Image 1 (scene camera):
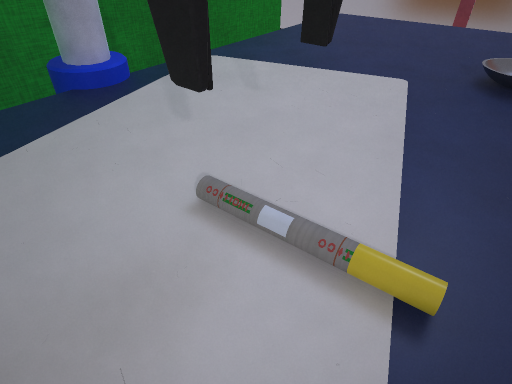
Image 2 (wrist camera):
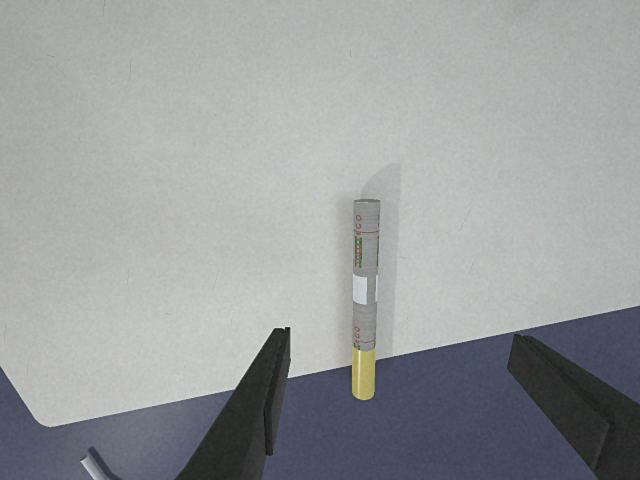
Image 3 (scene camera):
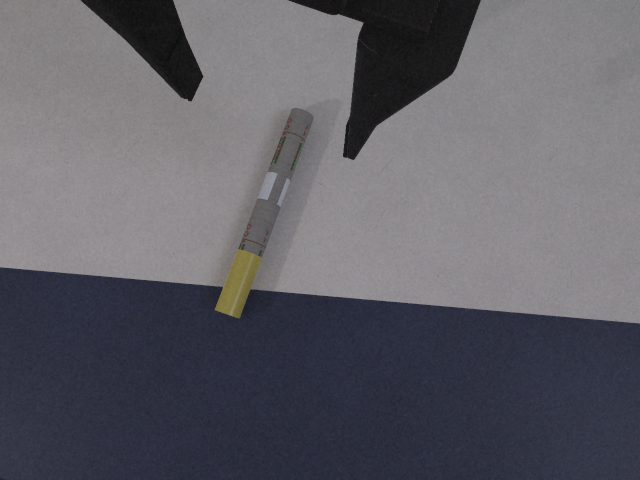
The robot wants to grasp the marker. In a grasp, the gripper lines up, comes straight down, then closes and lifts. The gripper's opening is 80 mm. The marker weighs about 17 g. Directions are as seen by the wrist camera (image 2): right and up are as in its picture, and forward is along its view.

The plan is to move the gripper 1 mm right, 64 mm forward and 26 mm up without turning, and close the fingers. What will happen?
The fingers miss it, and close on air.

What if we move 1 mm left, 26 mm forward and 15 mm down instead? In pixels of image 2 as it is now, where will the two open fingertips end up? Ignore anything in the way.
(293, 357) and (469, 363)

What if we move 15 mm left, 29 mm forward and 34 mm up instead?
(265, 249) and (437, 253)

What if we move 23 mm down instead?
(290, 405) and (509, 413)

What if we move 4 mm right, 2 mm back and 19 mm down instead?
(300, 397) and (523, 405)
